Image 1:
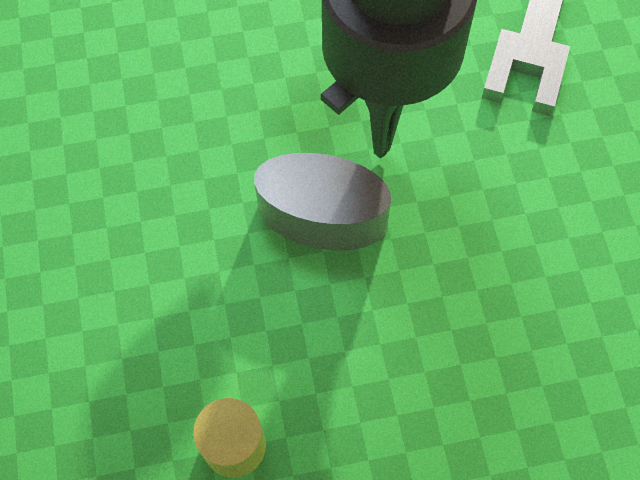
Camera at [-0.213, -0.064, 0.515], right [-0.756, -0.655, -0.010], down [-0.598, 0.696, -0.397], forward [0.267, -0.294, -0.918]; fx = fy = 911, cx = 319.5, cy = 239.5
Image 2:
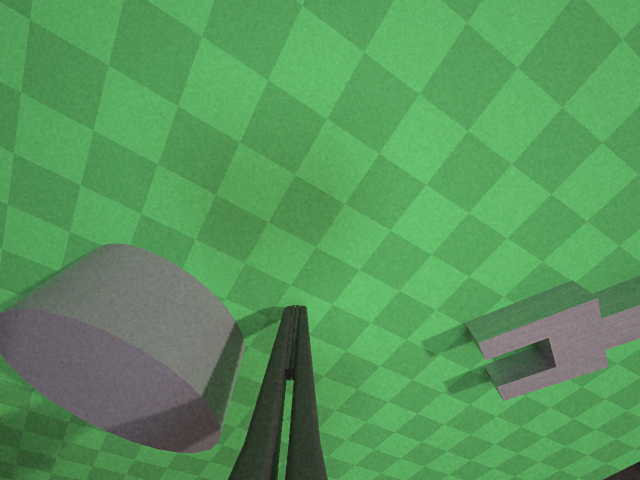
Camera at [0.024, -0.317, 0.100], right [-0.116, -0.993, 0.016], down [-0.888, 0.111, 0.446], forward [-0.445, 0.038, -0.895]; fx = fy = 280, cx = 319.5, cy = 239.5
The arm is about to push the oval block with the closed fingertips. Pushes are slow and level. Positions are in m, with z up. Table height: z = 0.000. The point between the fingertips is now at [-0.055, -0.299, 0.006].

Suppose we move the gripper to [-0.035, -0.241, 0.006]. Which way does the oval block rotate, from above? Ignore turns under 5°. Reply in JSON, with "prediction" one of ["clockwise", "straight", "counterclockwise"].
{"prediction": "counterclockwise"}

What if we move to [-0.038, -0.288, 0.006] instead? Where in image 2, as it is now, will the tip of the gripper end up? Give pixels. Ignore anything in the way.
[264, 279]

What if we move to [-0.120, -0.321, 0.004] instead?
[356, 397]
